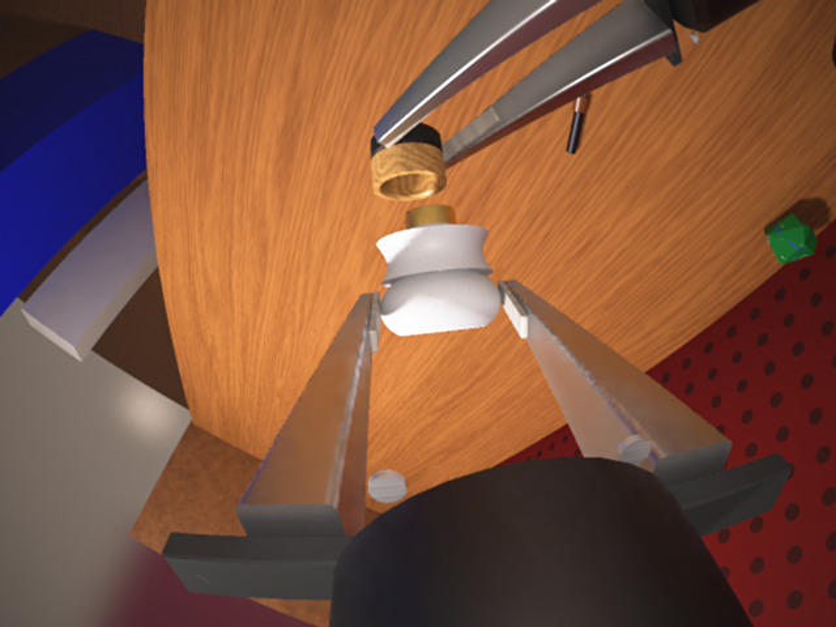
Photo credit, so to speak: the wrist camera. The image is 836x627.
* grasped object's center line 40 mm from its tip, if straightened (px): (440, 309)
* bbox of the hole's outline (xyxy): [381, 174, 438, 197]
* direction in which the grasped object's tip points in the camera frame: [-0.11, -0.99, 0.05]
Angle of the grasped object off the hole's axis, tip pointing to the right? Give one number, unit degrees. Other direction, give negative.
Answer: -1
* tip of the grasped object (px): (429, 211)
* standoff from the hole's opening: 12.1 mm
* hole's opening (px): (410, 186)
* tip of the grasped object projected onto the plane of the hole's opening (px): (426, 184)
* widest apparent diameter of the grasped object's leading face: 48 px
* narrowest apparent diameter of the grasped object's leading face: 13 px
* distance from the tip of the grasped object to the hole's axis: 6.8 mm
